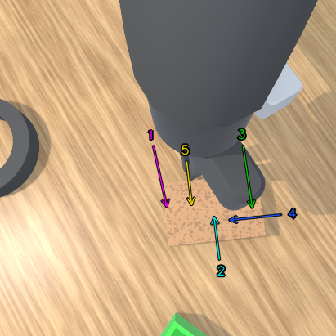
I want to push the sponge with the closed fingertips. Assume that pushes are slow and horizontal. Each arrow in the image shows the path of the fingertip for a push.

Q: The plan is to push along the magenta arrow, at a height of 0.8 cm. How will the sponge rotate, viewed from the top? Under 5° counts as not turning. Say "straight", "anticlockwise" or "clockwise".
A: anticlockwise
